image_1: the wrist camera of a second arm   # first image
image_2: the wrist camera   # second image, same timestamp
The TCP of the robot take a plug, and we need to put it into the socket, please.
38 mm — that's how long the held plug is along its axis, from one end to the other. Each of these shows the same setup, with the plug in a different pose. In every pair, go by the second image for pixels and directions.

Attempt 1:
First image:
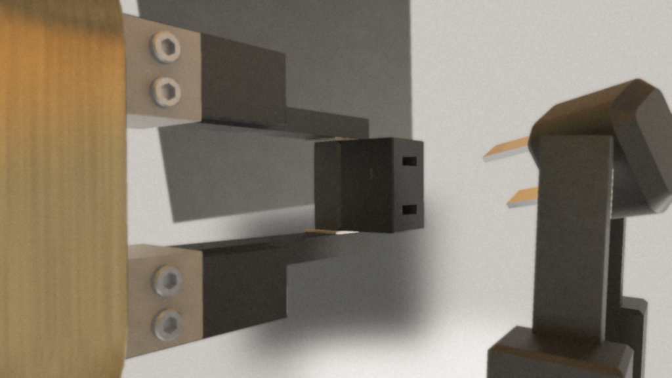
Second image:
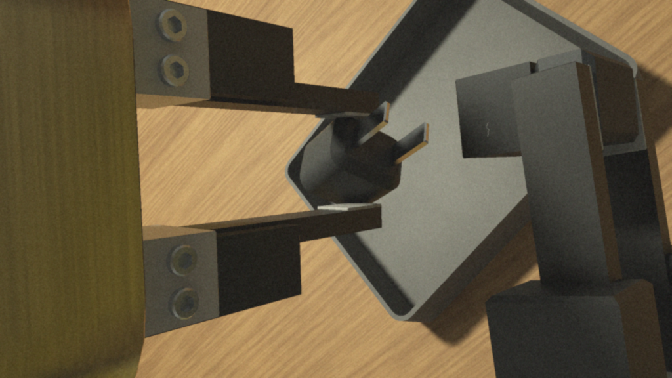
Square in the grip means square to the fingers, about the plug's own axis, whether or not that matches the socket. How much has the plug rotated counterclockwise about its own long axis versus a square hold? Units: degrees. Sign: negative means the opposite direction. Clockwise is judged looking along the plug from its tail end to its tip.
26

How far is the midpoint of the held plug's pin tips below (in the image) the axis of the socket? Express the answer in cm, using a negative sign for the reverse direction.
-0.33

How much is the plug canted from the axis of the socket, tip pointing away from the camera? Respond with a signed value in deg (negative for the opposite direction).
-7

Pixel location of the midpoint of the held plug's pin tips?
(407, 121)

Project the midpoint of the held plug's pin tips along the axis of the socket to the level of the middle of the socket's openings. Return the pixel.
(490, 105)

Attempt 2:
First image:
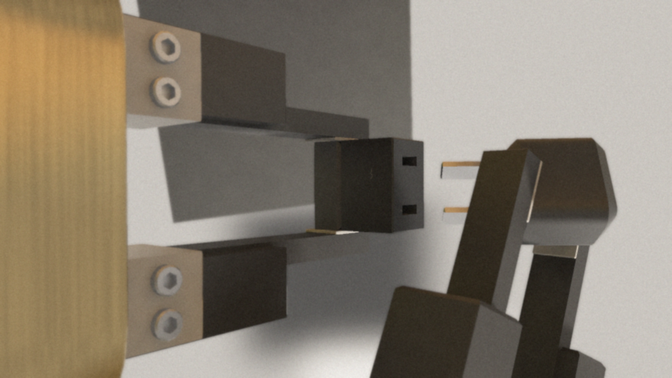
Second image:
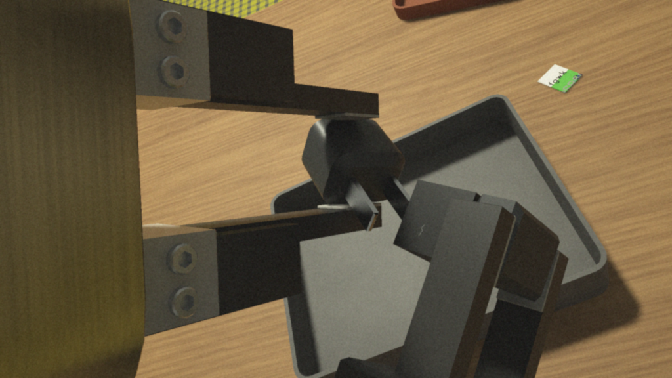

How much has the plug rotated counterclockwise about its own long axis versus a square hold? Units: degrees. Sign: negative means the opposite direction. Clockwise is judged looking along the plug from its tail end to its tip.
1

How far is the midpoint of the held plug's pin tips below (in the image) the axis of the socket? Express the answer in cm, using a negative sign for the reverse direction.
0.13

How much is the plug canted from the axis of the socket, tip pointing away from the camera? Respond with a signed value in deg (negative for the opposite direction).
-5

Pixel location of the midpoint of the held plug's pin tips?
(394, 221)

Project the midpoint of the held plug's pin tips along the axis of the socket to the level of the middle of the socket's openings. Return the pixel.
(424, 230)

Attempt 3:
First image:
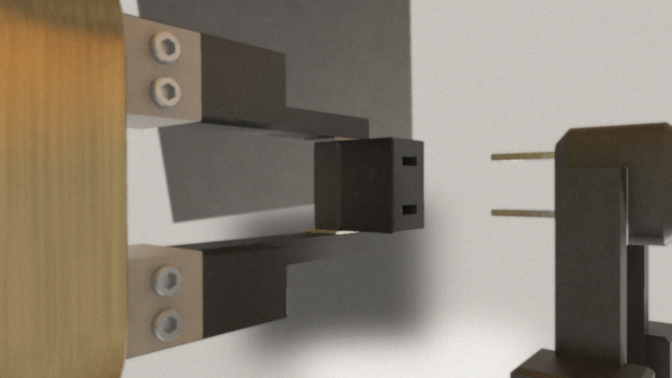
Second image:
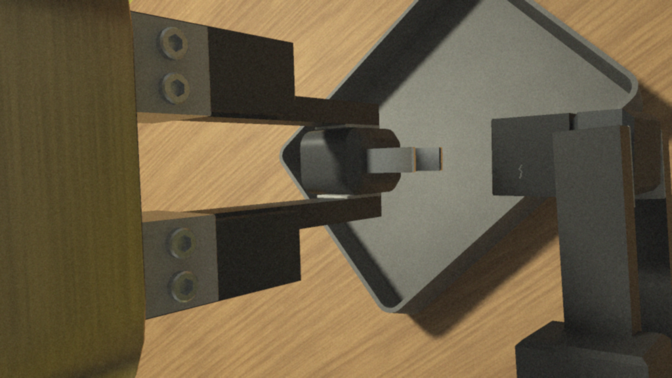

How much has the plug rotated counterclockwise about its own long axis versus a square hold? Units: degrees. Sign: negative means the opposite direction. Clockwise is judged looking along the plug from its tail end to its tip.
0

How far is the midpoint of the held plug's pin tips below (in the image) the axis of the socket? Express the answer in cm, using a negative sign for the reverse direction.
0.00

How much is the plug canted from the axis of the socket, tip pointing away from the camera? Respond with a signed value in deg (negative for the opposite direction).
0

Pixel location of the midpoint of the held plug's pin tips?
(428, 159)

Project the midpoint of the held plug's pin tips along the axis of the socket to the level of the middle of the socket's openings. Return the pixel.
(515, 156)

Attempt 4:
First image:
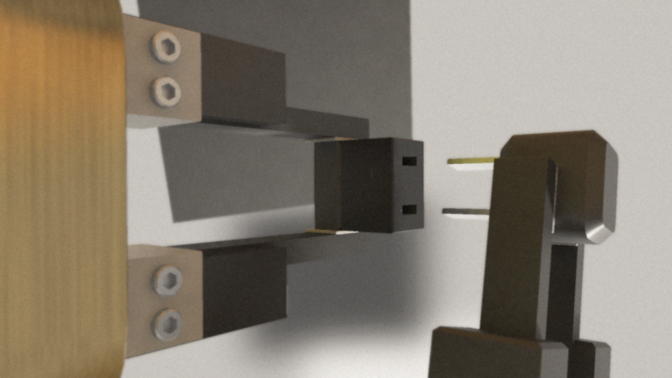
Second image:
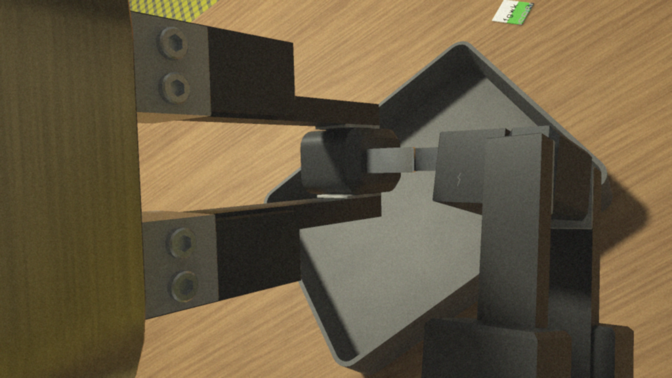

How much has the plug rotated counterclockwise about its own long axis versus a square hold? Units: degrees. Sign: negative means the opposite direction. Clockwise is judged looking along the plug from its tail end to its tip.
0

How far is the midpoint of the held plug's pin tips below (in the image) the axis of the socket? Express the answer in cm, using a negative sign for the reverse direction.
-0.43

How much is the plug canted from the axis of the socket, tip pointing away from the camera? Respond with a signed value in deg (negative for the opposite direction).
0

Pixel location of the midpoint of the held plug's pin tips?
(428, 159)

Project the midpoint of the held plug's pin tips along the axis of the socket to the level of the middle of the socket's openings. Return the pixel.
(460, 158)
